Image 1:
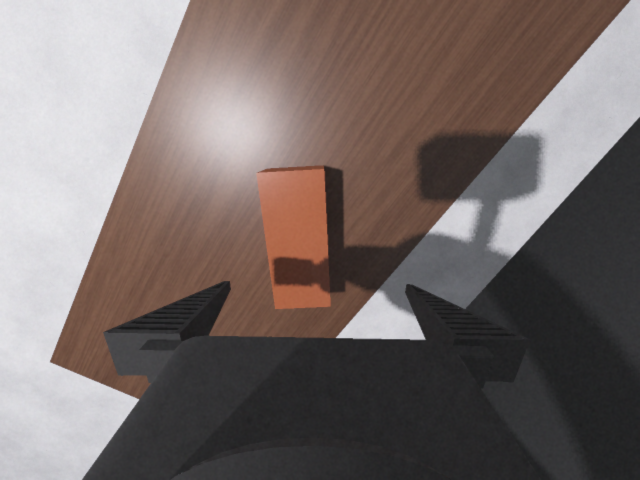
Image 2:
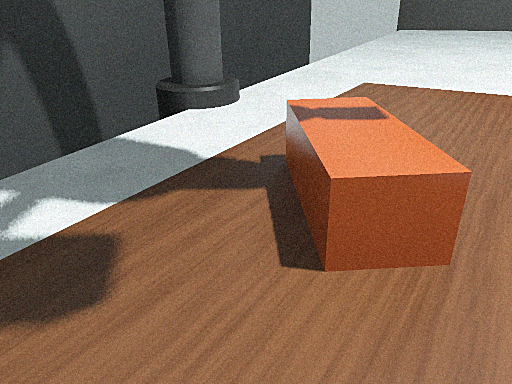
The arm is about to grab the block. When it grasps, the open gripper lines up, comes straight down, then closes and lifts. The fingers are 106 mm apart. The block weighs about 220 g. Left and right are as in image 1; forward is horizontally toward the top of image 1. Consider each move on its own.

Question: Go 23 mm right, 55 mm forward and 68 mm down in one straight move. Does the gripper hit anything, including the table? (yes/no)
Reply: yes

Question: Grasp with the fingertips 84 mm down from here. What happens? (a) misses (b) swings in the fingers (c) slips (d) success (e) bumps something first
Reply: d

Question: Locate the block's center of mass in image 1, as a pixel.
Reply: [299, 237]

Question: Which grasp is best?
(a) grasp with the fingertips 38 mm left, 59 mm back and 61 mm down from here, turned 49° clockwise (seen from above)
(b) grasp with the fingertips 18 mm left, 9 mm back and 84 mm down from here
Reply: (b)

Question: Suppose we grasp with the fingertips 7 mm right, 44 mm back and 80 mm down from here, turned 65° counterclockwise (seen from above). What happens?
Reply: It slips out as the fingers close.

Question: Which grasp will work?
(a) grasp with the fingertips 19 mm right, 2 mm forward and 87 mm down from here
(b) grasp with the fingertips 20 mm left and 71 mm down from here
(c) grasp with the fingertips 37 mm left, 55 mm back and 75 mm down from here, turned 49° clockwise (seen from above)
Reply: (b)

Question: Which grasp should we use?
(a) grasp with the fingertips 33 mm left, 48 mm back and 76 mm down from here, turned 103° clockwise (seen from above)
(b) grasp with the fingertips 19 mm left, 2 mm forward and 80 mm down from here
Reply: (b)

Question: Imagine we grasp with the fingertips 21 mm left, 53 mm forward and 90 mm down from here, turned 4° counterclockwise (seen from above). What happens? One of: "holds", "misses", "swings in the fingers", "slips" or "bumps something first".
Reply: holds

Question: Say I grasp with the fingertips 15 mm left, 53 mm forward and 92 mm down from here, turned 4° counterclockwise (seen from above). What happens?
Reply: It's held firmly, and lifts cleanly.
